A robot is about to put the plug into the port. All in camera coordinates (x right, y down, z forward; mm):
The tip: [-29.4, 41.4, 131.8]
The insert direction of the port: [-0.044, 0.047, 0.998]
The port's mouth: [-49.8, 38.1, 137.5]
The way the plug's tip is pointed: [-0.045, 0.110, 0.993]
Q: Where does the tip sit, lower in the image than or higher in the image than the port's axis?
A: lower

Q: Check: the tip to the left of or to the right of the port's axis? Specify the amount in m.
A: right, 0.0202 m

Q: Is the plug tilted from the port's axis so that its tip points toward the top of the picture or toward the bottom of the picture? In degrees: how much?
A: down, 4°

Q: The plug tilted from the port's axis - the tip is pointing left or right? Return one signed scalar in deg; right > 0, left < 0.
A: 0
